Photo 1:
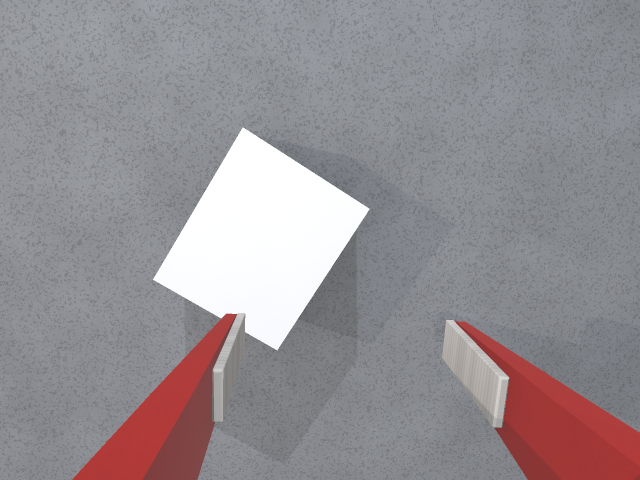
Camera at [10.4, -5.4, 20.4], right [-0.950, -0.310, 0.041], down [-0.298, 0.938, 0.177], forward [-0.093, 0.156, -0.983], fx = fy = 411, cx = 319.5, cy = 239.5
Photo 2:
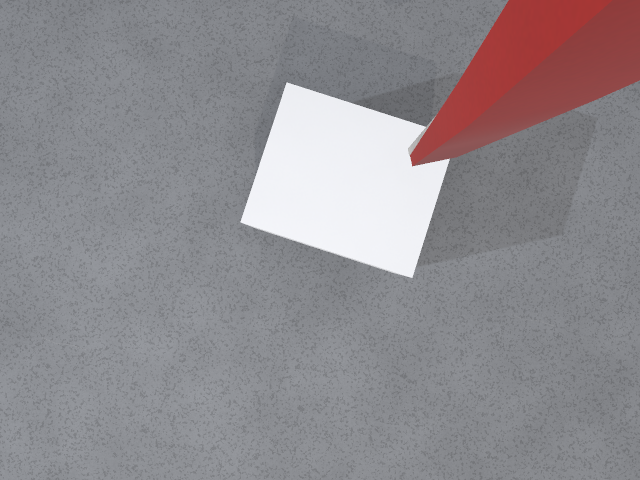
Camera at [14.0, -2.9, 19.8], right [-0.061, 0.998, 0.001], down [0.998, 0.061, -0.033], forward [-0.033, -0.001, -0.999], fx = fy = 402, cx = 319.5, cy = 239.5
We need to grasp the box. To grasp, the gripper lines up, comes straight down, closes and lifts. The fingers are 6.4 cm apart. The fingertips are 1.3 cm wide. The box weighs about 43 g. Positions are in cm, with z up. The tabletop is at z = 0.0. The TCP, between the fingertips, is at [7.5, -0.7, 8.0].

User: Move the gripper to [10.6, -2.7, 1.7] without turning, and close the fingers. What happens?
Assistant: A finger hits the box on the way in.

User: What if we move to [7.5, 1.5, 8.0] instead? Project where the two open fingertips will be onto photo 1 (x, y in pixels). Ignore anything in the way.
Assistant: [226, 393] and [420, 397]

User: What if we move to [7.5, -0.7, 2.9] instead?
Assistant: [261, 286] and [405, 291]

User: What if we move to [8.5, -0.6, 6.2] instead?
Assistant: [225, 308] and [401, 314]

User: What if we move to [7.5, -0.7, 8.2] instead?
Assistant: [244, 335] and [446, 341]

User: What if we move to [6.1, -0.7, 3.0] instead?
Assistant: [291, 296] and [434, 301]

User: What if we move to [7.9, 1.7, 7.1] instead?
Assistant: [218, 382] and [401, 386]

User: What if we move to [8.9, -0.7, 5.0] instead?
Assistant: [221, 291] and [385, 297]
